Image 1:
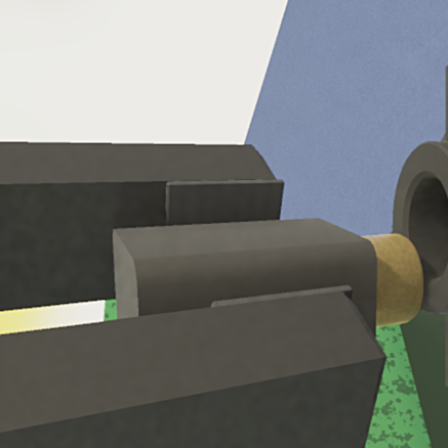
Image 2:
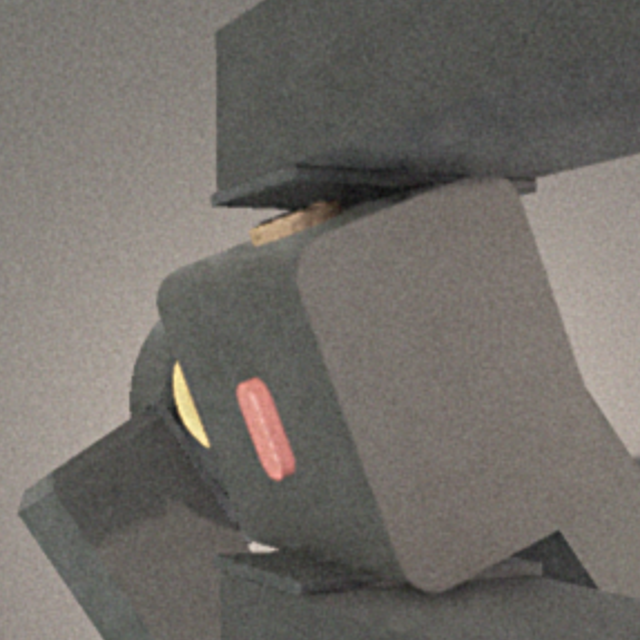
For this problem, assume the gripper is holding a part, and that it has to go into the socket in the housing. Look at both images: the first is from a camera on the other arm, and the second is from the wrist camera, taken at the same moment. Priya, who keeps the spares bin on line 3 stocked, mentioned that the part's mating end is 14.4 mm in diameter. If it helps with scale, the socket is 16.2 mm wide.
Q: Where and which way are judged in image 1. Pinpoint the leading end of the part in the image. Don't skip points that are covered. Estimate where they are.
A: (402, 277)

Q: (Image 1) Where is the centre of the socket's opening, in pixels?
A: (425, 228)

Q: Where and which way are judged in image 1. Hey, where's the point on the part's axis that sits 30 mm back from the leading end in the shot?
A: (203, 301)

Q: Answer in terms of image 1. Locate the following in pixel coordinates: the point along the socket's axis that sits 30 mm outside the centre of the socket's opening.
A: (217, 233)

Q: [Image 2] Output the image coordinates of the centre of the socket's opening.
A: (335, 387)

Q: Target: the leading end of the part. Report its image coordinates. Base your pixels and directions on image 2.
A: (246, 380)

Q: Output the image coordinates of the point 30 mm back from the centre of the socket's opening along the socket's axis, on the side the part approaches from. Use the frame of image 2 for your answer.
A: (502, 358)

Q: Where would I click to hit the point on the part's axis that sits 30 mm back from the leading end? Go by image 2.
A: (398, 379)

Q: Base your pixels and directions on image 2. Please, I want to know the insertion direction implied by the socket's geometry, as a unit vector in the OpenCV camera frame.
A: [-0.40, 0.10, 0.91]

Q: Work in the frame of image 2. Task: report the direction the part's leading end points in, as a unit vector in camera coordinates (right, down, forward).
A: [-0.41, 0.02, 0.91]

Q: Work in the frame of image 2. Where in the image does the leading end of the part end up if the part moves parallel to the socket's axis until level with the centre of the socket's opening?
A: (240, 382)

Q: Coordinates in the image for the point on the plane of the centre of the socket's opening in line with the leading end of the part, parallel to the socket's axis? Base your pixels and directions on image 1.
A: (411, 277)

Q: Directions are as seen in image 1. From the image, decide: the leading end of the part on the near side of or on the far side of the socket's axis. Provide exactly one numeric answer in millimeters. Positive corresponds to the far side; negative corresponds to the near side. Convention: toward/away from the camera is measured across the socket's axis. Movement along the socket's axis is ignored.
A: +6

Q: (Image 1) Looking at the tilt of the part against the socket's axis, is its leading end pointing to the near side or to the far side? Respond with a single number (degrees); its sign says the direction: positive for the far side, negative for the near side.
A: +3.5

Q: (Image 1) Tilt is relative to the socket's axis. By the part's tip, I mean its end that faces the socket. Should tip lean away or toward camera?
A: toward

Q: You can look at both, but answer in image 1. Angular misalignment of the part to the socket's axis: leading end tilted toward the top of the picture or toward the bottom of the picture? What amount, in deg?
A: Up, 2.4°
